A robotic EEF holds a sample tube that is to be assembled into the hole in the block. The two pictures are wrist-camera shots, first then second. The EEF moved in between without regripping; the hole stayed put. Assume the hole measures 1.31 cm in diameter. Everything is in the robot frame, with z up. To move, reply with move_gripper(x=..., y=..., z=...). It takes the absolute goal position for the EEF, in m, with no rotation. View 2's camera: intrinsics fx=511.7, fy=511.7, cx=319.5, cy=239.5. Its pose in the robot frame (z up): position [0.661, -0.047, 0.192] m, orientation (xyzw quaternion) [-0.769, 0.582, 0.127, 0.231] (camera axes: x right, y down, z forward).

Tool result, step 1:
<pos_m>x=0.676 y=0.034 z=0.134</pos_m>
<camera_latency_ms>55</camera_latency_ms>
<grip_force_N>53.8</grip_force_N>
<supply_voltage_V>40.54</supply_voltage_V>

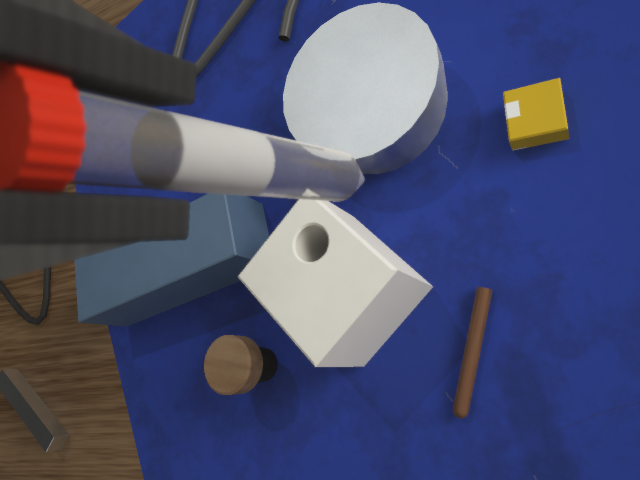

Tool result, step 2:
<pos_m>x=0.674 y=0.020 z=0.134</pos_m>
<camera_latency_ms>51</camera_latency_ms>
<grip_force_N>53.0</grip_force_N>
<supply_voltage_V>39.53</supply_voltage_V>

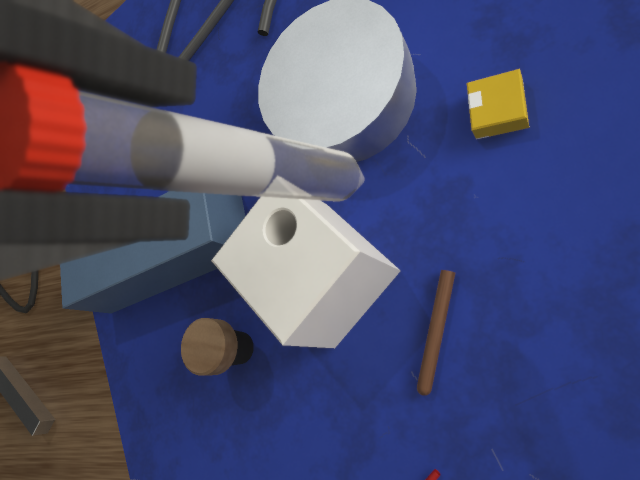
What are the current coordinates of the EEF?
x=0.674 y=0.020 z=0.134

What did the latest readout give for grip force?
53.0 N

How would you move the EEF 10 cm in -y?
move_gripper(x=0.674, y=-0.080, z=0.134)

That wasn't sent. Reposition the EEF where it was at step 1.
move_gripper(x=0.676, y=0.034, z=0.134)
